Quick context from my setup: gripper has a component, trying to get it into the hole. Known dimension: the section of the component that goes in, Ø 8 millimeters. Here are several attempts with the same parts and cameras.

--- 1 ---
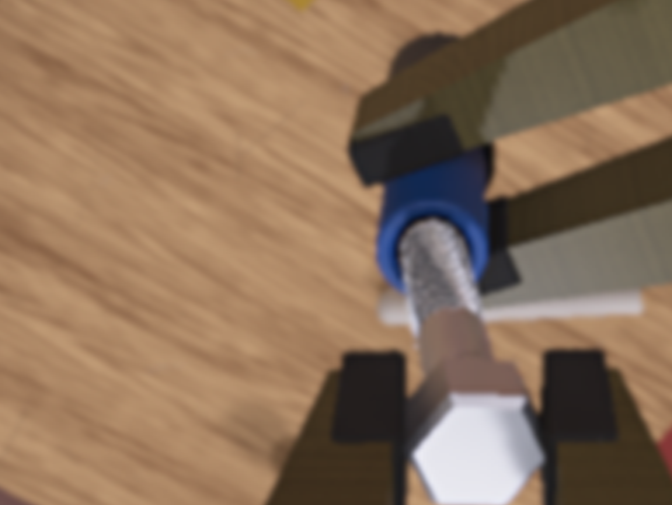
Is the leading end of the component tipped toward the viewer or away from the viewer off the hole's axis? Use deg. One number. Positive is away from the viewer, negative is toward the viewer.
1
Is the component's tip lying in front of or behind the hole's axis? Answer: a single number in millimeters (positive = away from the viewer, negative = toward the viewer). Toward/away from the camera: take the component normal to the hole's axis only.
-1.6
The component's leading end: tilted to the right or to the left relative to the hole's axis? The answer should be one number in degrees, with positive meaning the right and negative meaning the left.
-8
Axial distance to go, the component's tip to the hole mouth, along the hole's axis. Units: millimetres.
1.6 mm

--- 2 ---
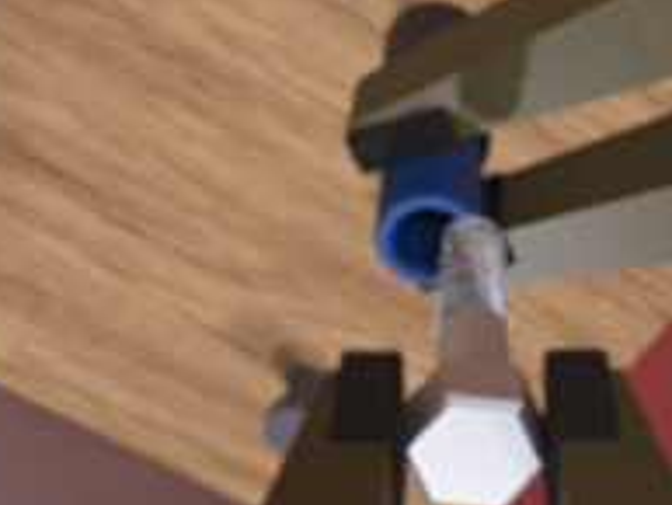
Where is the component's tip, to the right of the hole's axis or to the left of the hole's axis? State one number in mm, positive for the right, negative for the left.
5.4
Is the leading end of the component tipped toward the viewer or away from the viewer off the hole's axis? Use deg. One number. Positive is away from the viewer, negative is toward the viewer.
5
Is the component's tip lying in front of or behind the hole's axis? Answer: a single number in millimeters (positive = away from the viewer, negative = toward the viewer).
-3.5
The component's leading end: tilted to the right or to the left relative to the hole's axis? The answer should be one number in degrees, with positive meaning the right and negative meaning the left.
0
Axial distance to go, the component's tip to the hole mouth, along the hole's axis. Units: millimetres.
5.3 mm

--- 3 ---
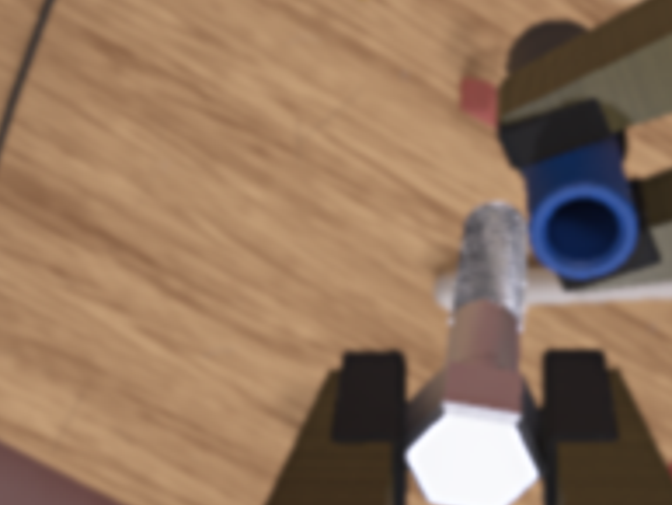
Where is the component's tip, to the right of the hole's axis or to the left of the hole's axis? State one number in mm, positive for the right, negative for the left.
-10.6
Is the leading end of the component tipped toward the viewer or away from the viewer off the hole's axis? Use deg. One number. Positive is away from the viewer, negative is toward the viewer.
-4
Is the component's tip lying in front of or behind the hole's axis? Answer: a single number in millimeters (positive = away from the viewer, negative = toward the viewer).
-6.1
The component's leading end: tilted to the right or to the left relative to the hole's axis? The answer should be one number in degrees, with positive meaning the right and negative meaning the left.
5
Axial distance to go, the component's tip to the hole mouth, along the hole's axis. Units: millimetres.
7.4 mm

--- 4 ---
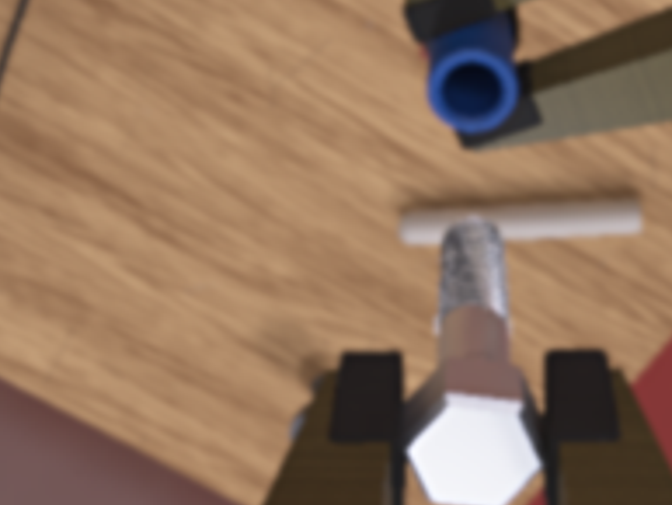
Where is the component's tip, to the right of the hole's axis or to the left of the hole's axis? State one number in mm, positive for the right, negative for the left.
0.0
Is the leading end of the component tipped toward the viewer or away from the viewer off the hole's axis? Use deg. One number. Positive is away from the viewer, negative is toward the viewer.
0
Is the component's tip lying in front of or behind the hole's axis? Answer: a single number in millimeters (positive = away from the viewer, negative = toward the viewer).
0.0
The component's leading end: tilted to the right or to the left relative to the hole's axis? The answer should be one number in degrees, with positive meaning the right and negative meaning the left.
0
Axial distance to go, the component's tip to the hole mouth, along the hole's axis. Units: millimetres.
46.0 mm

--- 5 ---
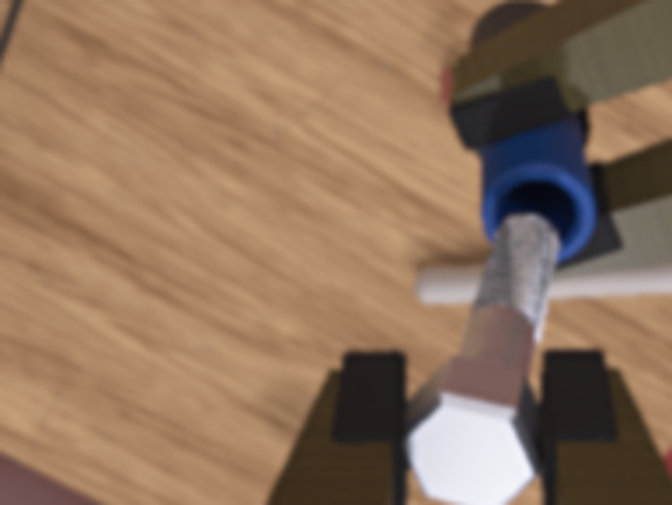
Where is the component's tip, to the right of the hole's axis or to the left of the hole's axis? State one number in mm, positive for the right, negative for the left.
-1.6
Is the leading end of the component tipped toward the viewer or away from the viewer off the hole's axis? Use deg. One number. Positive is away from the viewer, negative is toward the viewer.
0
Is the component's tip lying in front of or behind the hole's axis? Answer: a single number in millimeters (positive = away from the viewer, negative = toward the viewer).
2.8
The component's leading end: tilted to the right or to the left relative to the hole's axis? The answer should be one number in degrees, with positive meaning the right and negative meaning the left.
10
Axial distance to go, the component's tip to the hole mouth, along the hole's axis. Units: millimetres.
0.8 mm

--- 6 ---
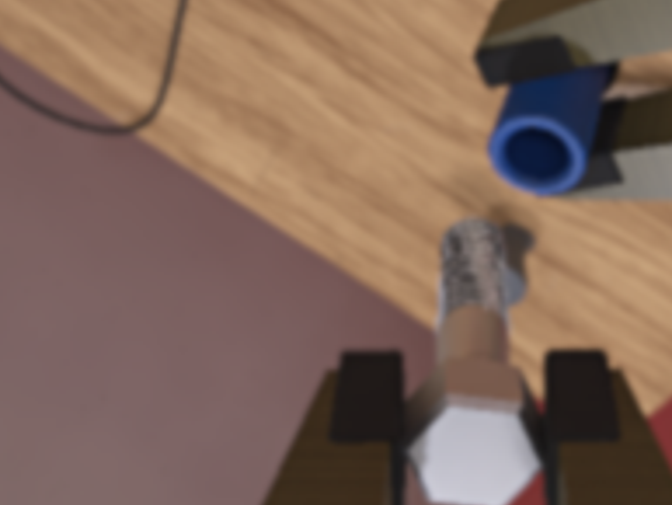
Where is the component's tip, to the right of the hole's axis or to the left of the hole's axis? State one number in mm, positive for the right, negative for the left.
-4.3
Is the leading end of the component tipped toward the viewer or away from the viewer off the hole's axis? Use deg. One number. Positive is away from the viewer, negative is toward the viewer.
14
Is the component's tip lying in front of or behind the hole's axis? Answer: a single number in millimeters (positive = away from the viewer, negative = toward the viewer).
-5.2
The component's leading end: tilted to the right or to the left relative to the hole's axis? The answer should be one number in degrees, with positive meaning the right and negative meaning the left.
-10
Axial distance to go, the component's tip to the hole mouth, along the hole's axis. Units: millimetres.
26.6 mm
